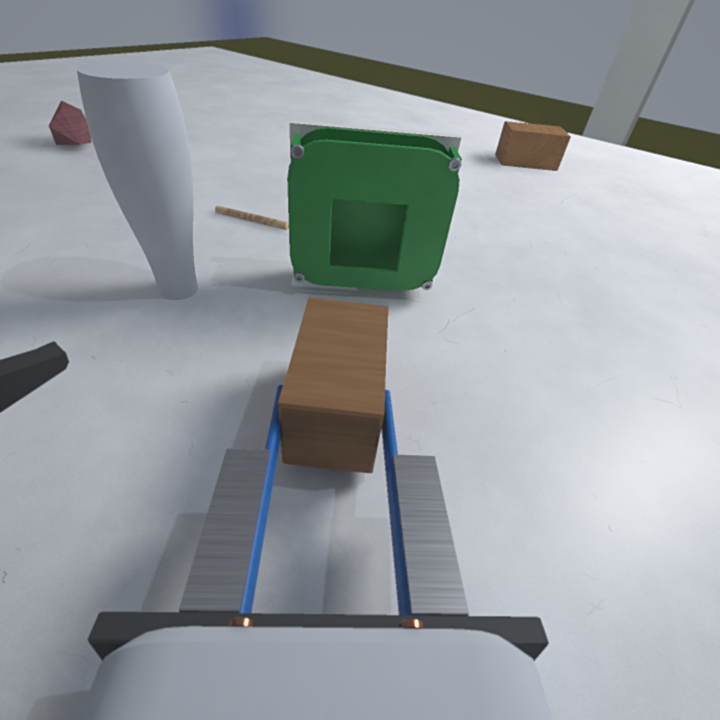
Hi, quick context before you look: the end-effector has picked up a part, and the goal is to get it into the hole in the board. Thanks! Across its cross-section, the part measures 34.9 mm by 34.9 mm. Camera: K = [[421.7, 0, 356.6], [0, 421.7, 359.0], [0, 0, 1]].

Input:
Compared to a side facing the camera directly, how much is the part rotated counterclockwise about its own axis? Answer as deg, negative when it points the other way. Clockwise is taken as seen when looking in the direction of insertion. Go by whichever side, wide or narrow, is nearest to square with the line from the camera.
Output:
3.3
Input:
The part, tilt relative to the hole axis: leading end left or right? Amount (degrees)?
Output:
right, 5.2°
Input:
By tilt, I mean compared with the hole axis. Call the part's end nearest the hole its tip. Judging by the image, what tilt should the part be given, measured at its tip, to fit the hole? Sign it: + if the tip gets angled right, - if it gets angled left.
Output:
-5.2°
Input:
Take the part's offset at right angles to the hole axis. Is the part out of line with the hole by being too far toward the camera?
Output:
No
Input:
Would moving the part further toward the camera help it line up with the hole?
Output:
Yes
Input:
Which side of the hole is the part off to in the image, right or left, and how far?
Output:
Left, 11.2 mm
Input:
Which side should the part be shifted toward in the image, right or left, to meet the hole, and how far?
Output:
Right, 11.2 mm
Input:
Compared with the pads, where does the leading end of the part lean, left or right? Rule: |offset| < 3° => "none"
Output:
right
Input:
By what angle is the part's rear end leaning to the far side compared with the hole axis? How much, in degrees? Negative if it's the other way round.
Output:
-0.9
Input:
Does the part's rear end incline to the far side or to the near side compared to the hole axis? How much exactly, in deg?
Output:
near side, 0.9°
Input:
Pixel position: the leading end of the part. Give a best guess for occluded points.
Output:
[346, 331]
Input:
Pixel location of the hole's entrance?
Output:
[366, 237]
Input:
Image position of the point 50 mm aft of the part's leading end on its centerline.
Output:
[333, 414]
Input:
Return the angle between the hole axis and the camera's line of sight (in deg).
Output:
27.3°
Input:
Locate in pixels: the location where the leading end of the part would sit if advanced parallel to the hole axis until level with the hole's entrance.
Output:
[347, 263]
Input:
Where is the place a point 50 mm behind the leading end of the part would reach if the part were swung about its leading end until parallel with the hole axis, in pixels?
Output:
[345, 415]
